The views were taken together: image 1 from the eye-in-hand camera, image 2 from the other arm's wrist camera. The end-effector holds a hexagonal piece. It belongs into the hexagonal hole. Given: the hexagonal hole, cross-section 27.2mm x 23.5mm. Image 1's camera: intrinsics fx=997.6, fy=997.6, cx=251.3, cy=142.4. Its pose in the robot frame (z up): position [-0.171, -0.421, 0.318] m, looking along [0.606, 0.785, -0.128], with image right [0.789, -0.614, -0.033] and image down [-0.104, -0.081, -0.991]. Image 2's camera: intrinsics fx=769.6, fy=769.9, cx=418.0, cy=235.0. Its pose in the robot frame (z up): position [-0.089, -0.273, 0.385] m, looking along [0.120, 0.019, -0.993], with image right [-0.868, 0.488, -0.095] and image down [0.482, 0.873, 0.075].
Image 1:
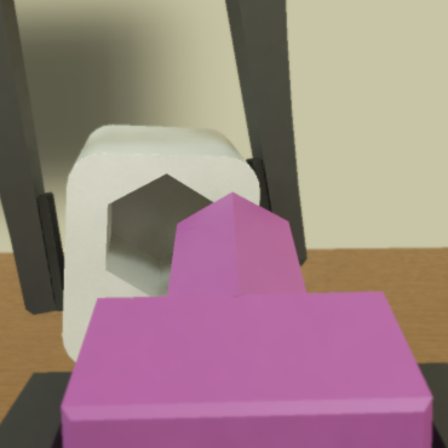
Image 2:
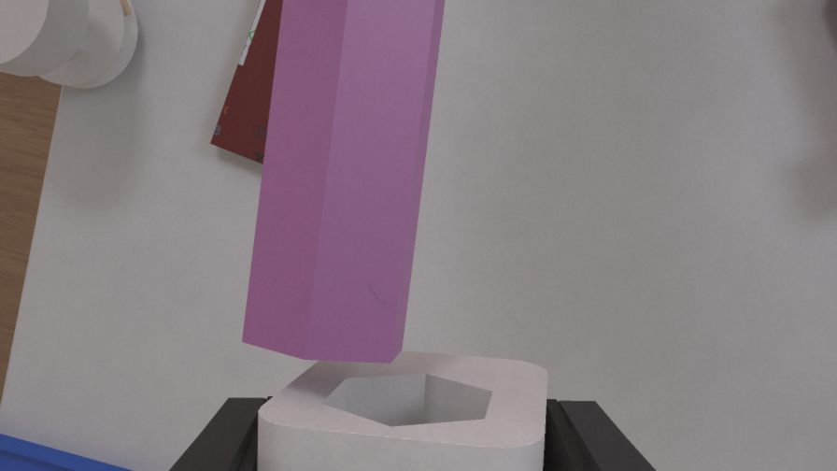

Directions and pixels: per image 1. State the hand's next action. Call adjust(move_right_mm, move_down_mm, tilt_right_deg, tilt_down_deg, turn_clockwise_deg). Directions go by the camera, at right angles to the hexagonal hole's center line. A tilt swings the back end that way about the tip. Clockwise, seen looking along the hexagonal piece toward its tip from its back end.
adjust(-13.7, -2.0, 4, -5, 4)
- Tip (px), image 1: (233, 253)
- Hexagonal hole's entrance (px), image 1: (164, 238)
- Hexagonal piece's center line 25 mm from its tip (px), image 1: (235, 297)
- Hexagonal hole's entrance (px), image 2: (410, 397)
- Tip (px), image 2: (325, 346)
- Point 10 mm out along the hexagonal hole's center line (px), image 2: (412, 331)
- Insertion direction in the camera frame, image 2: [-0.04, 1.00, 0.09]
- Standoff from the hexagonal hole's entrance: 6.3 mm
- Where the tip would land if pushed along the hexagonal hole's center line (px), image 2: (324, 386)
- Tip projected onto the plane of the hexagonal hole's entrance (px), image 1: (230, 246)

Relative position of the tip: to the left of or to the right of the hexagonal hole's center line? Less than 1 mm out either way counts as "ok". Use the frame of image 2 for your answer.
Left

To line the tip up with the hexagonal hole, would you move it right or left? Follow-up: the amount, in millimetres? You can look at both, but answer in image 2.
13.1 mm right
